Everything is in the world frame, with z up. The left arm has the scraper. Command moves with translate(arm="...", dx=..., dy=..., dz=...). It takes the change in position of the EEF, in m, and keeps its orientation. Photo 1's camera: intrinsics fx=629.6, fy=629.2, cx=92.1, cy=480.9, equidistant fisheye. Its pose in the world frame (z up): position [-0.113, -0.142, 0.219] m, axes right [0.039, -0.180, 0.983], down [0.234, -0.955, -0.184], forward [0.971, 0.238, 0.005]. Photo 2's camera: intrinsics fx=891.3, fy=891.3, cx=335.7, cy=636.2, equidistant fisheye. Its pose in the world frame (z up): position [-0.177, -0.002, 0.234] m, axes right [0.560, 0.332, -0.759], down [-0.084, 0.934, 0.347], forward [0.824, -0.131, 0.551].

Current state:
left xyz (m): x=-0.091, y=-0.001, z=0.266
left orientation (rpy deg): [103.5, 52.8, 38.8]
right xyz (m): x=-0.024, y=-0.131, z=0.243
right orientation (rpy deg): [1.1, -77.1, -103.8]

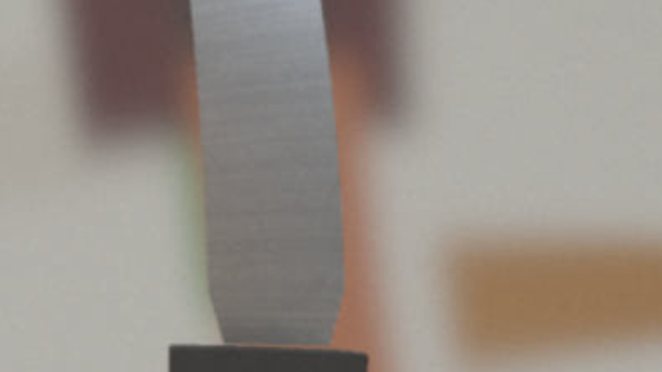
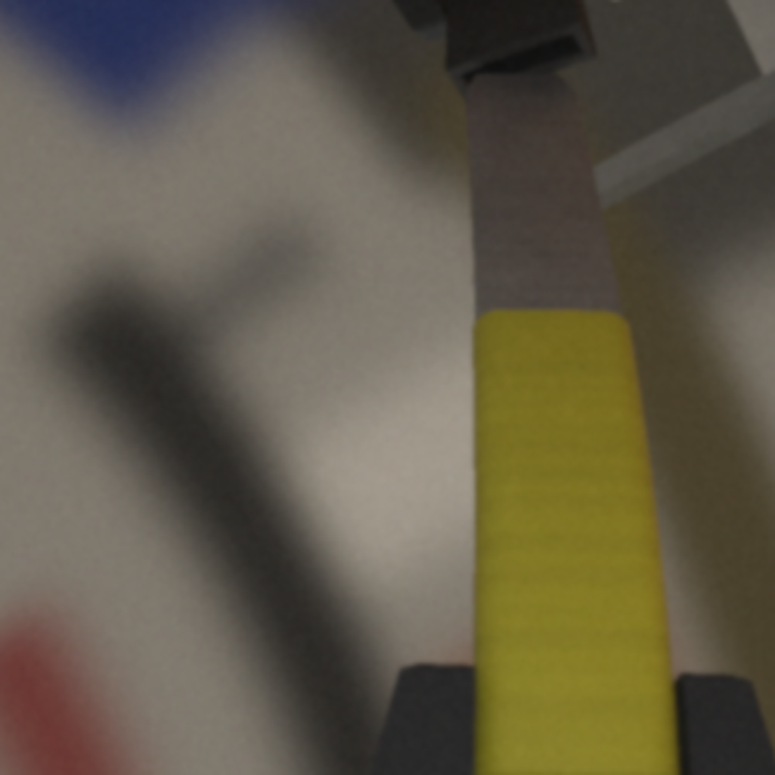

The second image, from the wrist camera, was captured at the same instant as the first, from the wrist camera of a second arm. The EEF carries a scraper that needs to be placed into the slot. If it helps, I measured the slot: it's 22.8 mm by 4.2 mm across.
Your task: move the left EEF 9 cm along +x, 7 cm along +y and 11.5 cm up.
translate(arm="left", dx=0.090, dy=0.070, dz=0.115)
